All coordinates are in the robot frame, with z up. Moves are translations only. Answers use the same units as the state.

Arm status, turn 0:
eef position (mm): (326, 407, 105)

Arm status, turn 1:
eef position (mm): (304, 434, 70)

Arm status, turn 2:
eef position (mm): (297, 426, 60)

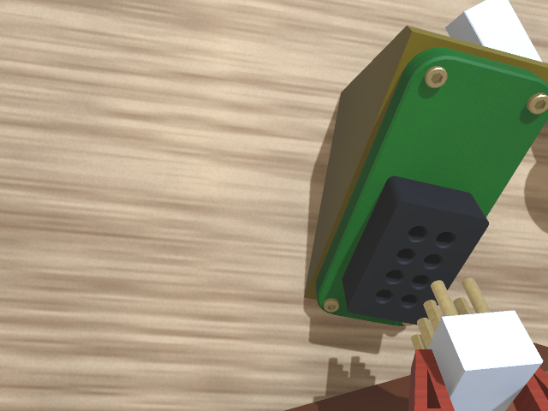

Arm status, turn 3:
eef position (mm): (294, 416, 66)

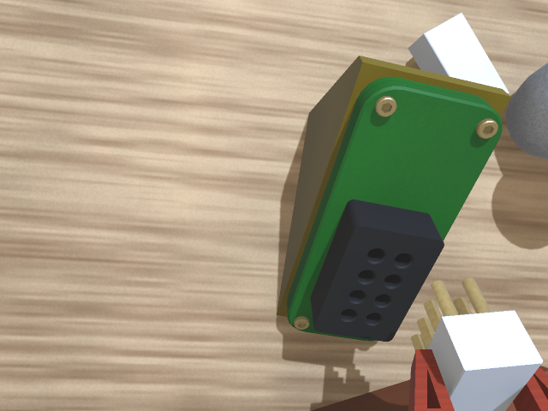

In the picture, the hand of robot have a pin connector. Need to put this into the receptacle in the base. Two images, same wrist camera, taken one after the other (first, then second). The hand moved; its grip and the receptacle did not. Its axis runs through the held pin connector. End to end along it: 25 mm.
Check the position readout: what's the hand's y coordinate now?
416
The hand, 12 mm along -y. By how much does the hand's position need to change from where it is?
(0, -12, 0)
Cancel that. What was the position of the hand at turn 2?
(297, 426, 60)
